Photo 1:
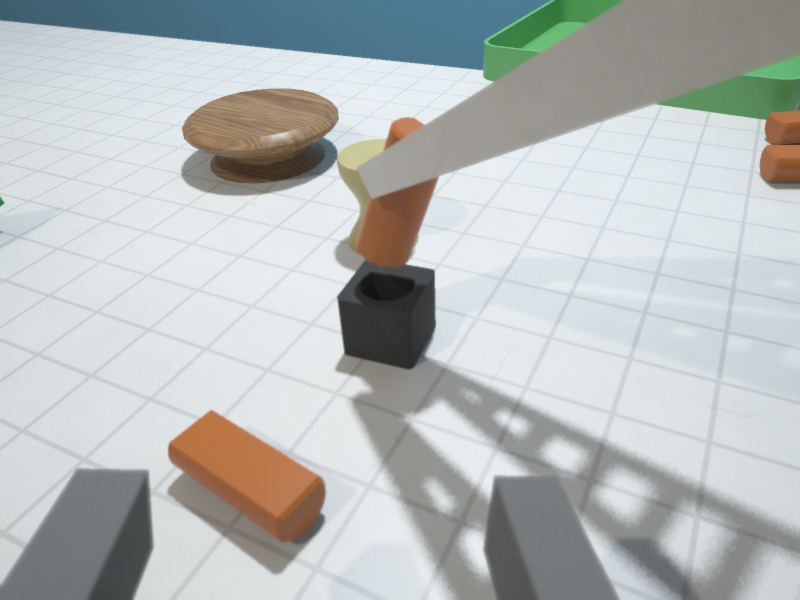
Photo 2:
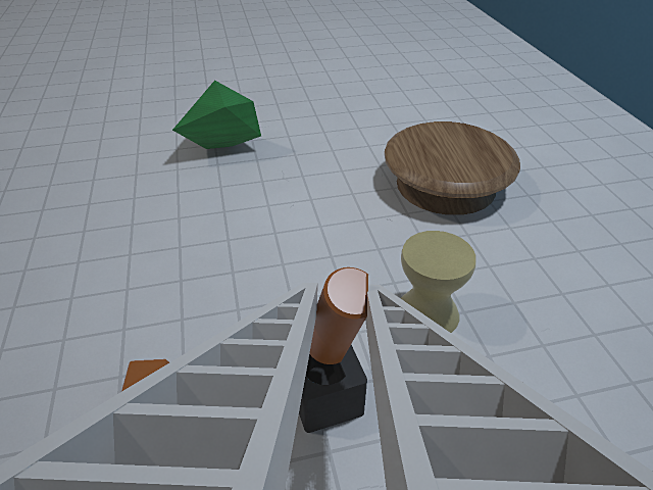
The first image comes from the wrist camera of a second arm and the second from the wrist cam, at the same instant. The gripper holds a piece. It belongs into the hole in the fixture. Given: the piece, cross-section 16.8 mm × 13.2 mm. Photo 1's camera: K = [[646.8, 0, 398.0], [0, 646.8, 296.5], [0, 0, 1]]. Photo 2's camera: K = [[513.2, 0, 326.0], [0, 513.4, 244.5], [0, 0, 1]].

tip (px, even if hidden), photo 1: (382, 252)
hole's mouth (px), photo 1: (387, 283)
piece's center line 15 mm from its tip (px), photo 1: (395, 210)
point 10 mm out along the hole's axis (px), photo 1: (385, 256)
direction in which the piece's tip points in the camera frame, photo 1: [-0.28, 0.75, 0.60]
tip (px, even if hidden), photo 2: (328, 342)
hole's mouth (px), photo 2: (325, 364)
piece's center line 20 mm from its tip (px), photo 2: (339, 319)
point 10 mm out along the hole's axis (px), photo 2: (325, 347)
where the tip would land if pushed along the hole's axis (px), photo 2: (328, 360)
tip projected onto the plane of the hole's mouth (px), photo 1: (384, 280)

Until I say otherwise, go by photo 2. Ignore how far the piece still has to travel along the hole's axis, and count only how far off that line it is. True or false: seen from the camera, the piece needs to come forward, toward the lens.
True

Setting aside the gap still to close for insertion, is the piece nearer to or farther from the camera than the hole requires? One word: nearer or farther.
farther

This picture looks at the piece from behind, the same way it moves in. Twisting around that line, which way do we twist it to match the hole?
Counterclockwise.

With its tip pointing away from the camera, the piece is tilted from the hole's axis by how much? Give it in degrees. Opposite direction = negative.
16

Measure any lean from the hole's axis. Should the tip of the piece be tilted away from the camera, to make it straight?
No

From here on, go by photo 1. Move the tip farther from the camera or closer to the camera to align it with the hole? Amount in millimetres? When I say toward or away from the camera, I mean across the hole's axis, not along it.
2 mm closer

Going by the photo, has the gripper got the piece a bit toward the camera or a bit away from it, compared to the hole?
A bit away from the camera, 2 mm.
